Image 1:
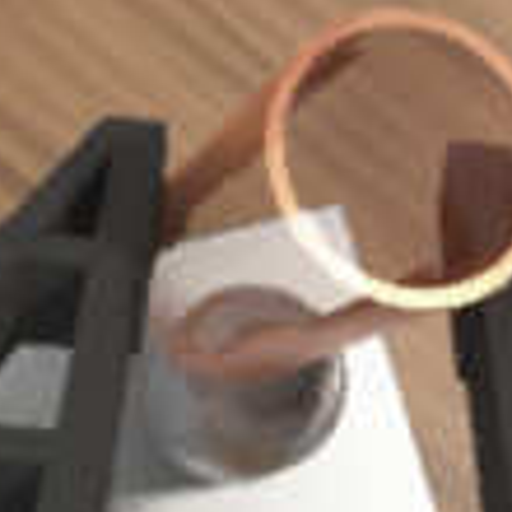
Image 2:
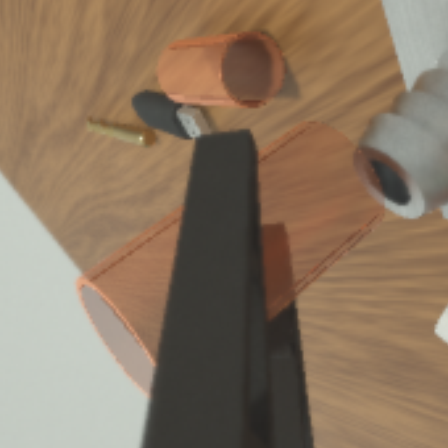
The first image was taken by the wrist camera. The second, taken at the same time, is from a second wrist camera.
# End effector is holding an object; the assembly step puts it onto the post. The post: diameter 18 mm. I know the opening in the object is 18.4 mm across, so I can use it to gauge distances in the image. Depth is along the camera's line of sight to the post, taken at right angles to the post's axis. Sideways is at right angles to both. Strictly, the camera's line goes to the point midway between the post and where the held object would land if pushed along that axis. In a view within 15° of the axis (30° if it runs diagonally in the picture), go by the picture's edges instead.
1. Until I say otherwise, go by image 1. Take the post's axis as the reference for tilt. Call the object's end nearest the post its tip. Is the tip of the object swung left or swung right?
It's swung left.
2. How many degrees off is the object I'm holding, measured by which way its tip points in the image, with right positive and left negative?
-9°
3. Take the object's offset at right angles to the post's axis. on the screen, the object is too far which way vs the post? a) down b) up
b
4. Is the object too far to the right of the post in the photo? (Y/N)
N
